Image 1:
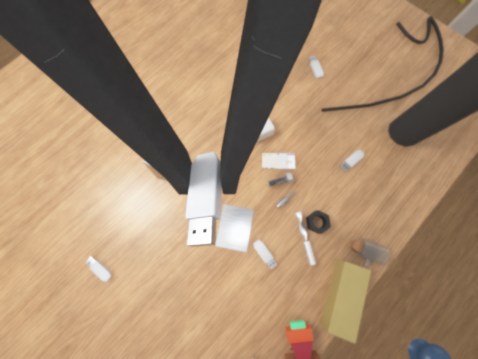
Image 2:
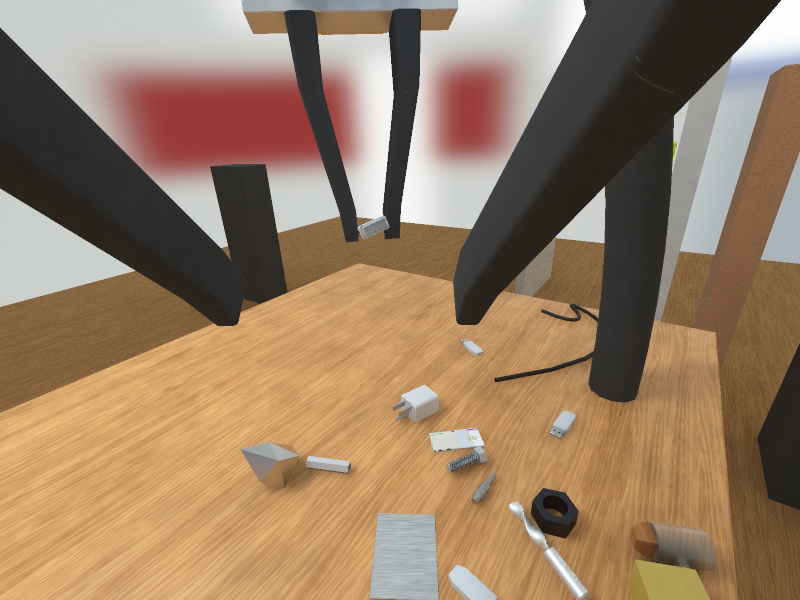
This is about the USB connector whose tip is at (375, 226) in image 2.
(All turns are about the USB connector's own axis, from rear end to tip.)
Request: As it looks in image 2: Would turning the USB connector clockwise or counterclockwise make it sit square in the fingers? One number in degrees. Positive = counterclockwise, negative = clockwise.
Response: -20
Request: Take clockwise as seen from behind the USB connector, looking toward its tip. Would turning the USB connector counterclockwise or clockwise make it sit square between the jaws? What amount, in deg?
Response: counterclockwise, 20 deg
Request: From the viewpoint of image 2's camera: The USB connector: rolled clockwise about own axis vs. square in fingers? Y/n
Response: no
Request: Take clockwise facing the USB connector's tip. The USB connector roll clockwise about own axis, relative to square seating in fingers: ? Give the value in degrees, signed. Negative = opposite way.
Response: -20
